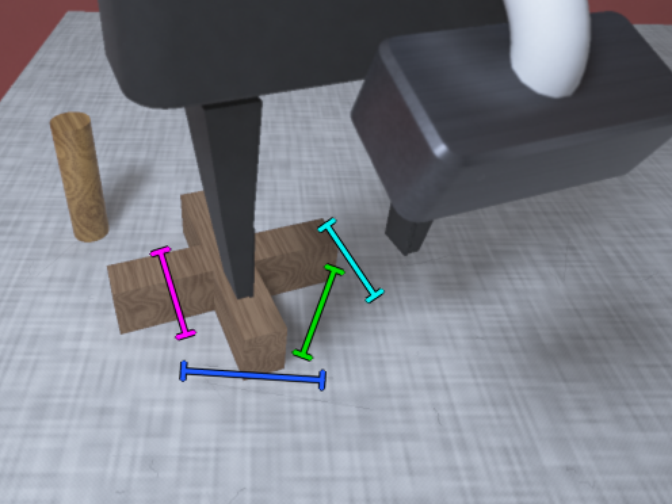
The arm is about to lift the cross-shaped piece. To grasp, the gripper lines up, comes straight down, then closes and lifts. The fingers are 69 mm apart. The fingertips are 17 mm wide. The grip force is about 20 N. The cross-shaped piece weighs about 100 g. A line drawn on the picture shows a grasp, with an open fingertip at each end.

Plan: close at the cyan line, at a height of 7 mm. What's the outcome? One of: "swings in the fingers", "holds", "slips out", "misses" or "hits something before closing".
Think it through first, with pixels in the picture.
Open fingertips: (326, 225) and (374, 295)
Way in: clear.
Between the pads: nothing. They close 5 mm to the side of it.
Answer: misses
